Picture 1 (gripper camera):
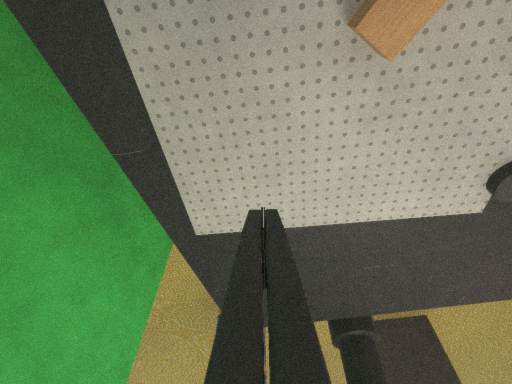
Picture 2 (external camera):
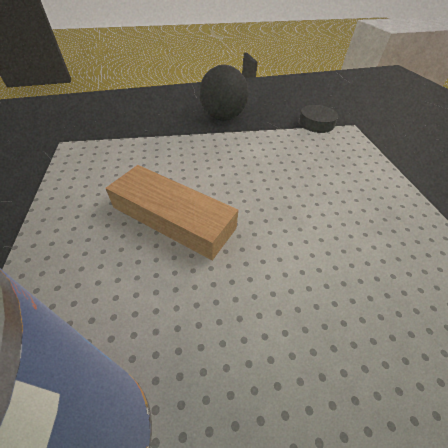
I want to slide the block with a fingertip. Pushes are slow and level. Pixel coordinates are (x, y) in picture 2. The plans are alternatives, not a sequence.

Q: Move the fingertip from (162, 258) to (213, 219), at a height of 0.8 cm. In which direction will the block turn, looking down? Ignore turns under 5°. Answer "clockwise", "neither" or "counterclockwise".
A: counterclockwise

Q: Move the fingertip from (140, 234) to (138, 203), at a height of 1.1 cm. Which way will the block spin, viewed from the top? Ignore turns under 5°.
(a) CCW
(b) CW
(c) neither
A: b

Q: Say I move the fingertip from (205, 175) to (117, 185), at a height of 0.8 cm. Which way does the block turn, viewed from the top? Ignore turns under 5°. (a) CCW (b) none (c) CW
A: a

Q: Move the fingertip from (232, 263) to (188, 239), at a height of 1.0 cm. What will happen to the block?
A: It slides, and turns clockwise by about 10° (seen from above).

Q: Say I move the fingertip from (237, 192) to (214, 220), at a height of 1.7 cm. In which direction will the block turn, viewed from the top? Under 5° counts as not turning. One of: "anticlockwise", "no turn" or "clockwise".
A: clockwise

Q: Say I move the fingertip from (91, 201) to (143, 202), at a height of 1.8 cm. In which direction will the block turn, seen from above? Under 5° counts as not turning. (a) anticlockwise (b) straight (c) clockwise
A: c

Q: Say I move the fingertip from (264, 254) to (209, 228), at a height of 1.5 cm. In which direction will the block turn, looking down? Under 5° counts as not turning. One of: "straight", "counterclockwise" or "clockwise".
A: straight

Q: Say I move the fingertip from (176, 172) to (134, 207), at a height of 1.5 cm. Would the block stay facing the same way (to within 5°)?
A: No

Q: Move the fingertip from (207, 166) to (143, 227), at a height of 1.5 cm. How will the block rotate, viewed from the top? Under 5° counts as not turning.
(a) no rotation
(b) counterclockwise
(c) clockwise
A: b

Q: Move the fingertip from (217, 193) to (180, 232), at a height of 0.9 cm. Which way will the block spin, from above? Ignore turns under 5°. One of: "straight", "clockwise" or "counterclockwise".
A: clockwise
